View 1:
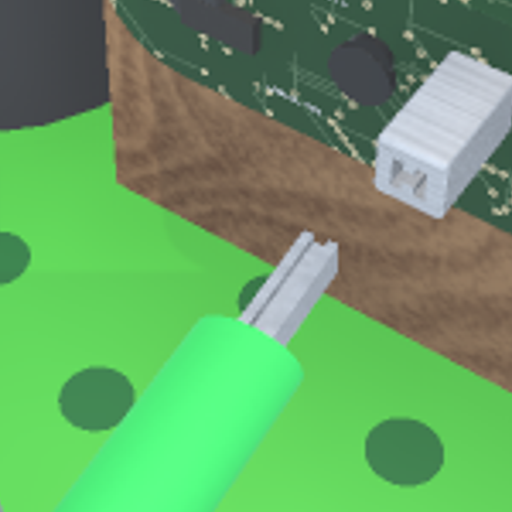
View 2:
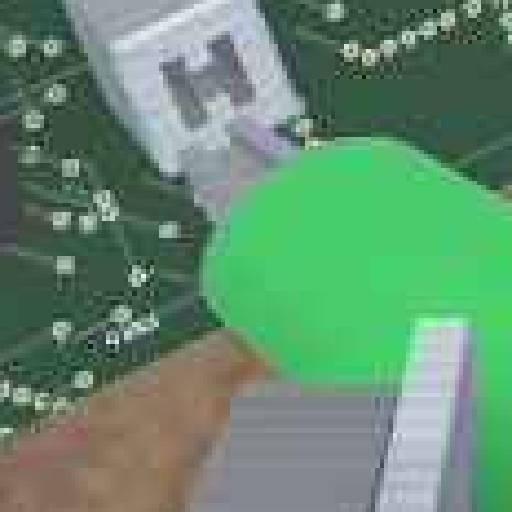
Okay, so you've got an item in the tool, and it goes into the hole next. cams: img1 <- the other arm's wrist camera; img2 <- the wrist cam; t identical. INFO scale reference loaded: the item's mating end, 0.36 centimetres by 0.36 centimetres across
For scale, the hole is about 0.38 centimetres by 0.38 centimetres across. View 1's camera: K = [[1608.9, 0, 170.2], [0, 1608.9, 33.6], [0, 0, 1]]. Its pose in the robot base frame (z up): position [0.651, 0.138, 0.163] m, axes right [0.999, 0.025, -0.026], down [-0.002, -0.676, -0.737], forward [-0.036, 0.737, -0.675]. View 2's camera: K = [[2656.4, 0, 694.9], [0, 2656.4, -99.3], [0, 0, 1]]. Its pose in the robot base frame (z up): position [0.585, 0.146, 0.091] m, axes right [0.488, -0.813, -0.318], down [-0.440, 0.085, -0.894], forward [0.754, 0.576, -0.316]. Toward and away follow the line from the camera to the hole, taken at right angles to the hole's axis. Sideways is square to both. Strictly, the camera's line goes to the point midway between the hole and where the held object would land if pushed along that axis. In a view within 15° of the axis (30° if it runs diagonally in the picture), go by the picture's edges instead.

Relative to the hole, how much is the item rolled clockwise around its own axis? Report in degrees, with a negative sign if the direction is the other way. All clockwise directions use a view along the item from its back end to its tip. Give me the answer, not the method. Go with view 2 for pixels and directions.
-2
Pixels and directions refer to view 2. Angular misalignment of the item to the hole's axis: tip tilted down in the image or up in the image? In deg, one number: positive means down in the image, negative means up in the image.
3
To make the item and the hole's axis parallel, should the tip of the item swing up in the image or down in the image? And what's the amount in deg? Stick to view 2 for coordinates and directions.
Up, 3°
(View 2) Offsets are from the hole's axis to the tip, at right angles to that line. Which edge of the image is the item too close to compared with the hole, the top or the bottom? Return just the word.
bottom
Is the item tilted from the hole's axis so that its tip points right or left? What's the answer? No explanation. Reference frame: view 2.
Left
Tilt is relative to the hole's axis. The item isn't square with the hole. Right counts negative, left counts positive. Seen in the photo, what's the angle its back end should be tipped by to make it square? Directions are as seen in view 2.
3°
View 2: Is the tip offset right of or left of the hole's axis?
Left
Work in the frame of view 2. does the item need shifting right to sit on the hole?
yes
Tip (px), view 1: (321, 250)
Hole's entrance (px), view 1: (408, 179)
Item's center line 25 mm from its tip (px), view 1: (178, 449)
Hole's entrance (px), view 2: (208, 82)
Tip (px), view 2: (225, 166)
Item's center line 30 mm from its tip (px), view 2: (474, 343)
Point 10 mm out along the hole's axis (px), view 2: (258, 134)
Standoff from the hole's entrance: 12.1 mm
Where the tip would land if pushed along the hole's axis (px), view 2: (168, 100)
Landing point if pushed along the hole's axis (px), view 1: (388, 169)
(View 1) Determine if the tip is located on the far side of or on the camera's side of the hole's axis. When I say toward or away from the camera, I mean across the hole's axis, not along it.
Far side
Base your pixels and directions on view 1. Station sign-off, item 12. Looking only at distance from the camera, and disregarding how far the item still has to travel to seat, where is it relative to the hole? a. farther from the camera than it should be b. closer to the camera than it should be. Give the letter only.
a
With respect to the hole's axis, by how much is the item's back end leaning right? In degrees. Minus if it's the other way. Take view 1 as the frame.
3
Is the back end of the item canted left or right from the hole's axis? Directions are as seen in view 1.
Right
